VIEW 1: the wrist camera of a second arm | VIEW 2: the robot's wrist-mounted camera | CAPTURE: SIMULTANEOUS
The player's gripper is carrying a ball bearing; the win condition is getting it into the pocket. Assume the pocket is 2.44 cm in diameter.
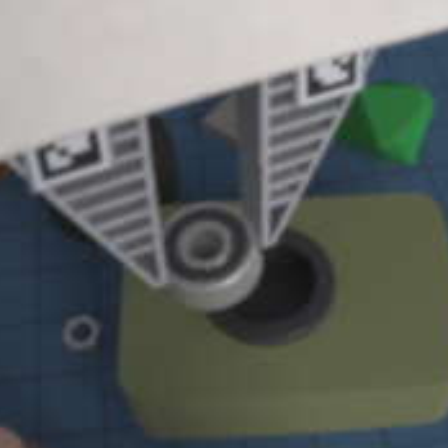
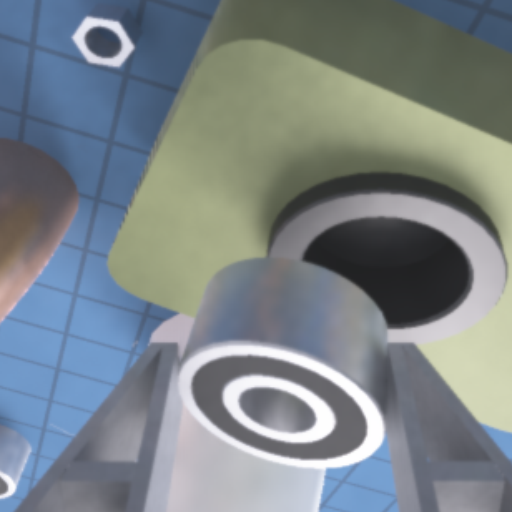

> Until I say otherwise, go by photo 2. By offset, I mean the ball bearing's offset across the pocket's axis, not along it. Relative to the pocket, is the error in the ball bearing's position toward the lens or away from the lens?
Toward the lens

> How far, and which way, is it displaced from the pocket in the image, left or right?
12.4 mm left

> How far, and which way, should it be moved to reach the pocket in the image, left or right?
12.4 mm right

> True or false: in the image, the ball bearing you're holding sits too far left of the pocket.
True

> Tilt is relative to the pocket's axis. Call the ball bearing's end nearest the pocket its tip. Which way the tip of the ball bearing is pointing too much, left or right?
It points too much to the right.
